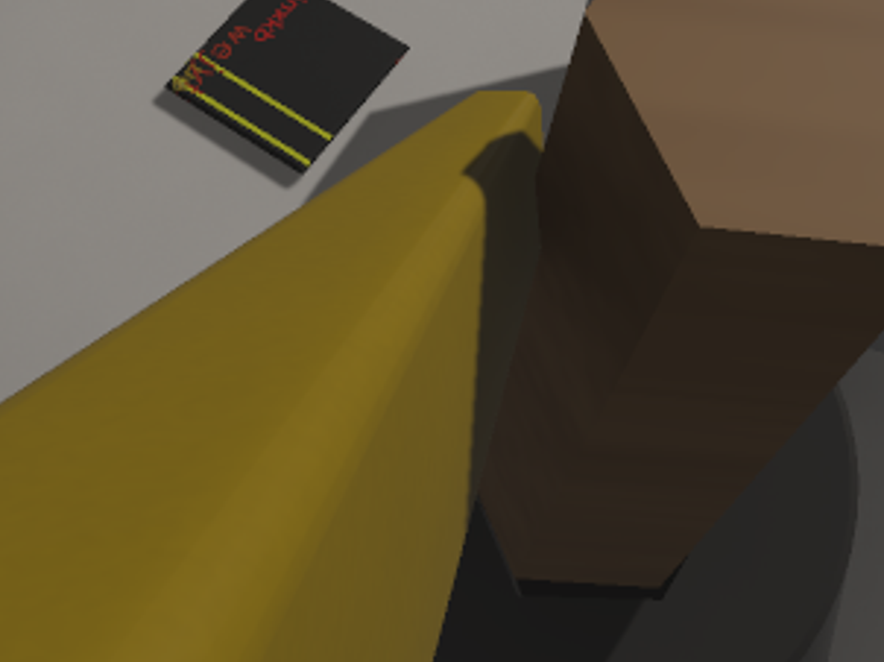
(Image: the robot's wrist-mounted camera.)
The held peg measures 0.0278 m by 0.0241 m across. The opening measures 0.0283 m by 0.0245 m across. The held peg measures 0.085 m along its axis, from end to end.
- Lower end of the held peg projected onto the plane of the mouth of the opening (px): (598, 467)
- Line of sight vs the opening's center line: 17 degrees
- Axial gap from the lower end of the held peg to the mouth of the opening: 5 mm
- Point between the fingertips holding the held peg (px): (748, 169)

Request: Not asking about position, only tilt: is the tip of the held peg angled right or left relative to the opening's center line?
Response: Left

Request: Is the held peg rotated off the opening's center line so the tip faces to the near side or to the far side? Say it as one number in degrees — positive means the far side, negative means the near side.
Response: 5

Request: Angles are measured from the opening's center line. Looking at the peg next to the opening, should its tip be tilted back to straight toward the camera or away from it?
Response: Its tip should be tilted back toward the camera.

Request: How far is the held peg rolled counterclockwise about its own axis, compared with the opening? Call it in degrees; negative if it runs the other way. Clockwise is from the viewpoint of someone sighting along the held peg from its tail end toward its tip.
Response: 1
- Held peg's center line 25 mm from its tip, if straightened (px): (574, 366)
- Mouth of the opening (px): (599, 468)
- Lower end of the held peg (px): (595, 452)
